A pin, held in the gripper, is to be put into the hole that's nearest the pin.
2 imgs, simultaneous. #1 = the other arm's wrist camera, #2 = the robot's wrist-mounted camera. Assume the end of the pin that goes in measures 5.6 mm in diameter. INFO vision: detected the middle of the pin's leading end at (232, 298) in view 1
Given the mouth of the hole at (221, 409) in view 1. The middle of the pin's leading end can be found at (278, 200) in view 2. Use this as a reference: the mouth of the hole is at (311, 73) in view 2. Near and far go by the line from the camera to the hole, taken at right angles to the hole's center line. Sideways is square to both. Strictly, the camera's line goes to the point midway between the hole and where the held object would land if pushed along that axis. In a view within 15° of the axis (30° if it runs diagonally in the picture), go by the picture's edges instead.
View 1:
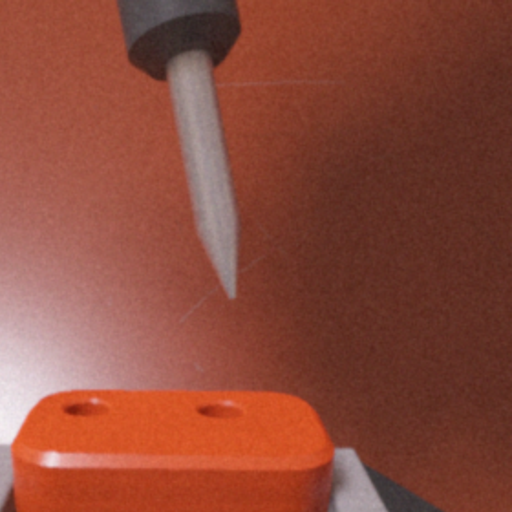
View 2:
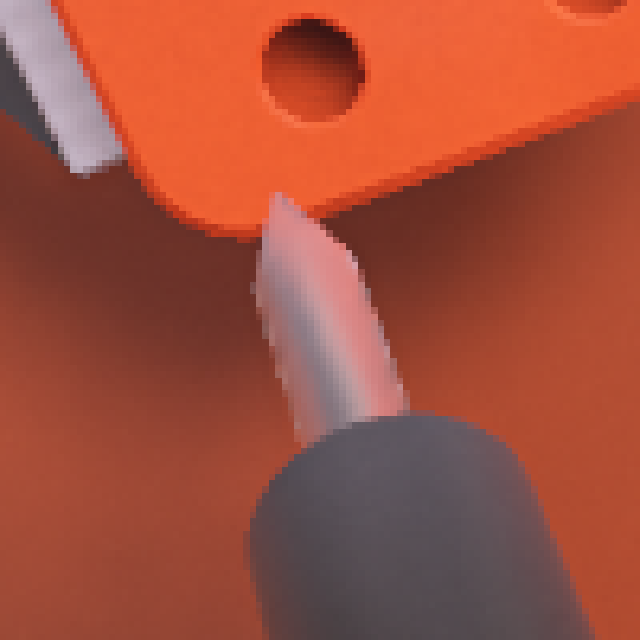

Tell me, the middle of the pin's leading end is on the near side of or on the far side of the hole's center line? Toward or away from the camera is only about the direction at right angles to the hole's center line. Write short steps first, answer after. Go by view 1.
View 1: tip at (232, 298), hole at (221, 409)
View 2: tip at (278, 200), hole at (311, 73)
Let g be the gap along the axis, d the offset away from view 1's camera, and s the offset to the right in view 1
s ≈ 0.8 mm
In view 1 it looks 13.8 mm out along the axis: 0.94 g + 0.34 d = 13.8
In view 2 it looks 1.4 mm across the axis (right is positive): 0.72 d - 0.69 s = 1.4
Solving: g = 13.7 mm, d = 2.7 mm
Final answer: far side

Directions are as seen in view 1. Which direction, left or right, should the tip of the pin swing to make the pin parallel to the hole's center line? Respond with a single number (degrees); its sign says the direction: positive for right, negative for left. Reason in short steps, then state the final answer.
Tip at (232, 298)
30 mm back along its center line: (184, 45)
If it were straight, that would be at (247, 12)
The difference has a component of 64.0 px left
At about 8.86 px/mm, that's 64.0 / 8.86 = 7.2 mm
Its rear end leans asin(7.2 / 30) = 14° that way, so its tip points right
Final answer: -14

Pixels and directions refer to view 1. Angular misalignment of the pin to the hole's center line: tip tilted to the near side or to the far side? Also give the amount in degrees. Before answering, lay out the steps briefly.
If it were straight, the pin would be seen about 79° from end-on
It's seen about 96° from end-on
Its rear end leans 96 - 79 = 17° to the far side, so its tip points to the near side
Final answer: near side, 17°
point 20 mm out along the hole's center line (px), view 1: (228, 248)
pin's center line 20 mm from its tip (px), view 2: (350, 411)
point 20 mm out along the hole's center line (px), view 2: (254, 189)
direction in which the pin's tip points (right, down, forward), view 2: [-0.26, -0.69, 0.68]
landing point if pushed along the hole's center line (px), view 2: (315, 120)
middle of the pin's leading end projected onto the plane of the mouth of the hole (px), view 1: (227, 402)

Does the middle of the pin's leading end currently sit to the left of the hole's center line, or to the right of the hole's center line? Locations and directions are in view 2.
right

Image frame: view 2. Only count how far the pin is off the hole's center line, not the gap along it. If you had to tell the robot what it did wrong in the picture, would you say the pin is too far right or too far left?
I'd say it's too far right.
